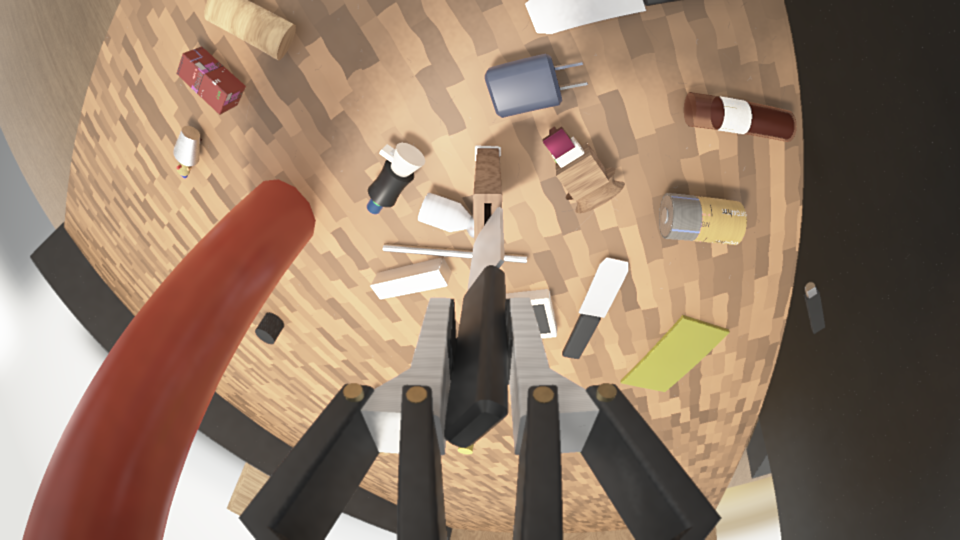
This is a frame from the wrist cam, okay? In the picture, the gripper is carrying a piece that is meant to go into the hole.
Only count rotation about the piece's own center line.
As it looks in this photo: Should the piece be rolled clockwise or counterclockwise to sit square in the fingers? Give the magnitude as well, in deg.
counterclockwise, 32°
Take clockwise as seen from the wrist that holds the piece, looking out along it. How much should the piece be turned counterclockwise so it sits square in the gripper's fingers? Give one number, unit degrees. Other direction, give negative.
32
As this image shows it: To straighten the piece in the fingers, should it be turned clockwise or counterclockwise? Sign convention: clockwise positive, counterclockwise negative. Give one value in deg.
-32
